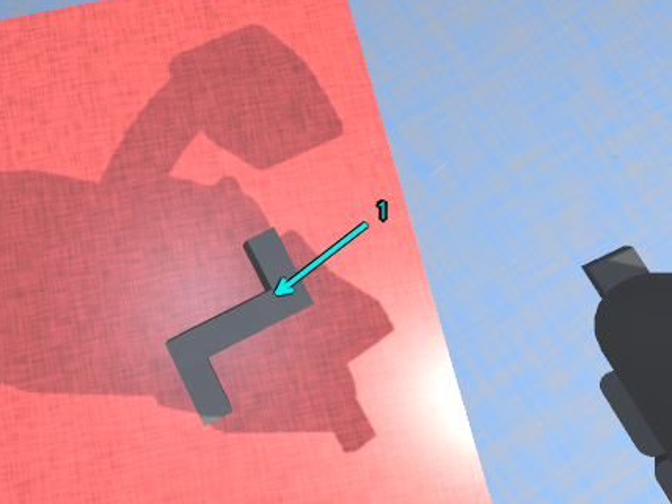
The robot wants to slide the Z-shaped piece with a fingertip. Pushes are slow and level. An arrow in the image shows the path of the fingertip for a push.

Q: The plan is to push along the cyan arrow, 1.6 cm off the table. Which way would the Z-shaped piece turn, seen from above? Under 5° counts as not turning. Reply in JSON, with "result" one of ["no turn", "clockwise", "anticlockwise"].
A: {"result": "no turn"}
